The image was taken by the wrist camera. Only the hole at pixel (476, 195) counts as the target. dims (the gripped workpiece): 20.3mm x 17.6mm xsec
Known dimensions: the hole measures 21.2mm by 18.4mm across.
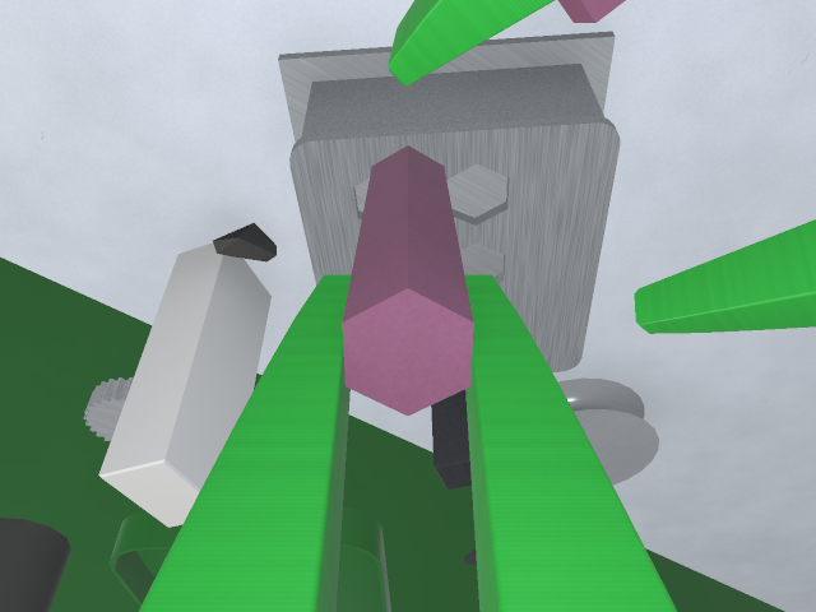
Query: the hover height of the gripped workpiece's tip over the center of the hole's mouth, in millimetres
17.6
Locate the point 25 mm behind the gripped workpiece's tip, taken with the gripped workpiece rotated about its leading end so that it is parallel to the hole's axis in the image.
(409, 251)
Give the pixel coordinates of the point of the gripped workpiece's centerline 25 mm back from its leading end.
(407, 219)
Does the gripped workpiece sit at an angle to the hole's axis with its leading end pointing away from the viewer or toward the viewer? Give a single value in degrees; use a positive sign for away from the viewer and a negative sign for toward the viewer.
19
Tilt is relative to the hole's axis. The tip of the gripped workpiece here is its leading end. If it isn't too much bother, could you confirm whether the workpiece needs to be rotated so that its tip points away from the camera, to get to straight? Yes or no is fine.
No
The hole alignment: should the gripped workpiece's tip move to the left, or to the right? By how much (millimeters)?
17.7 mm right
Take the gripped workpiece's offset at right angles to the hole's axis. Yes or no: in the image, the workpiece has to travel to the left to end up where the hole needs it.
No
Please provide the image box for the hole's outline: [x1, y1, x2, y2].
[443, 165, 509, 224]
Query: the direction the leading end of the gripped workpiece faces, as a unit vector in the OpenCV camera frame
[0.00, -0.44, 0.90]
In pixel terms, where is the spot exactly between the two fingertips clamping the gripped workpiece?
(407, 291)
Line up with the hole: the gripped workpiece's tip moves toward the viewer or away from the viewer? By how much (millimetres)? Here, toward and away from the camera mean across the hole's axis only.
17.6 mm away
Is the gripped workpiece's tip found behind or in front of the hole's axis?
in front
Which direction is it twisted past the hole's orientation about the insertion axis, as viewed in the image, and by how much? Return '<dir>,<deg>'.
clockwise,4
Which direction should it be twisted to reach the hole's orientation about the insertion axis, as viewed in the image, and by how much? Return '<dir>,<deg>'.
counterclockwise,4
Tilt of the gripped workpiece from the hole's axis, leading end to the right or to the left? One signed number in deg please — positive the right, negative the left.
-1
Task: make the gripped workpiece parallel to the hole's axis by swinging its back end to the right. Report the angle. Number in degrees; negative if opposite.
-1
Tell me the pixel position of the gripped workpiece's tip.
(407, 186)
